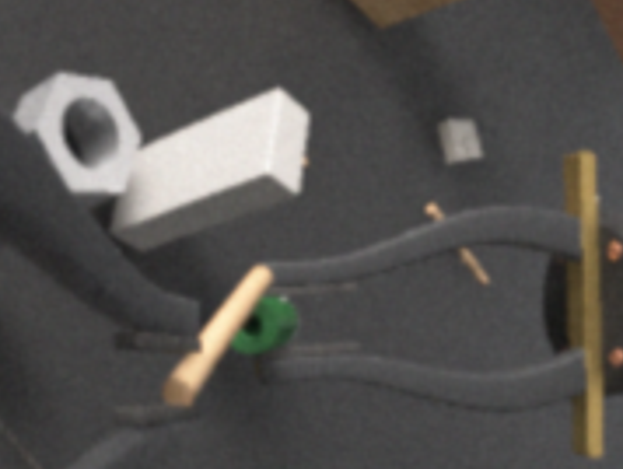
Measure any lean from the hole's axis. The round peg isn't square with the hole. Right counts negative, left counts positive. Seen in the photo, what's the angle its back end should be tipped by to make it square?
2°
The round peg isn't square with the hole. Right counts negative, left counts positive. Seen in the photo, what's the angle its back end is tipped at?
-2°
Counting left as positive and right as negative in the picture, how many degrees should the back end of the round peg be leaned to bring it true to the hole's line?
2°
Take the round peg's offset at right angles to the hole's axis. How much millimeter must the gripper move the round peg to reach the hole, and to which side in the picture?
4 mm to the left
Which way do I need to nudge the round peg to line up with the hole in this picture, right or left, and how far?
Left, 4 mm
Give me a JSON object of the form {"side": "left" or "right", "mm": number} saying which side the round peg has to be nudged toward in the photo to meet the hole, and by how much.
{"side": "left", "mm": 4}
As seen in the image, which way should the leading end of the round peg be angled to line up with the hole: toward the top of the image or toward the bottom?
bottom
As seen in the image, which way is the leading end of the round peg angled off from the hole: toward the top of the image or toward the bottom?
top
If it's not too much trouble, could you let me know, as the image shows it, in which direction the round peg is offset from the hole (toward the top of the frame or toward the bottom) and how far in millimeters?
Toward the top of the frame, 12 mm
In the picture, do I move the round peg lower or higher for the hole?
Move it lower in the picture.
